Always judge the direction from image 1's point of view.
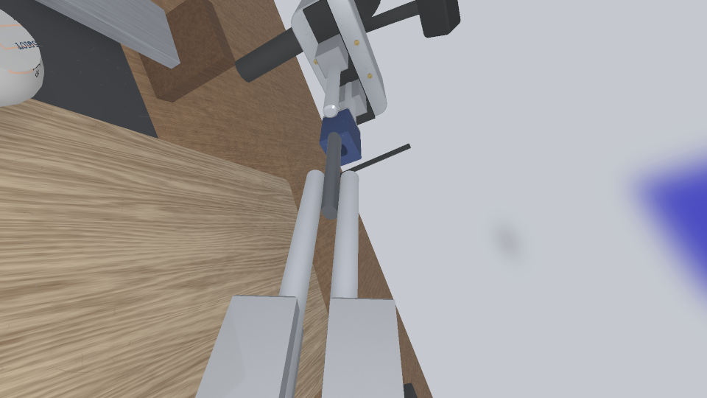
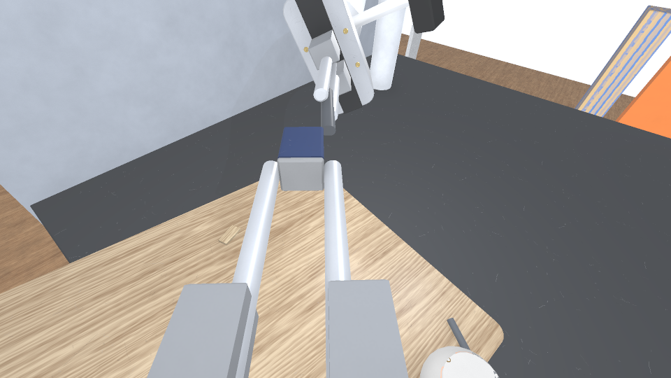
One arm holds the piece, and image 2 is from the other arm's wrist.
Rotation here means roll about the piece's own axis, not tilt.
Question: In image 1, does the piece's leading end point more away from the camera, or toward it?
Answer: away

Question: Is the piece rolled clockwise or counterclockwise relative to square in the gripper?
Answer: counterclockwise
